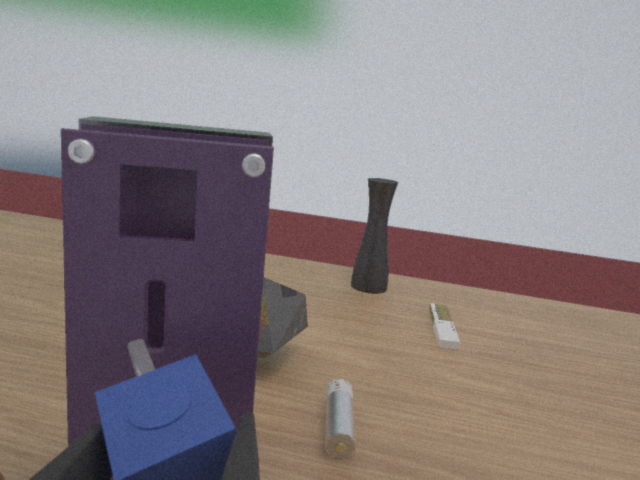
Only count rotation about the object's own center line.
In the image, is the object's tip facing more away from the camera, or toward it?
Away
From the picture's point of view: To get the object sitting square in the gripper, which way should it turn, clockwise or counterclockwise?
Clockwise
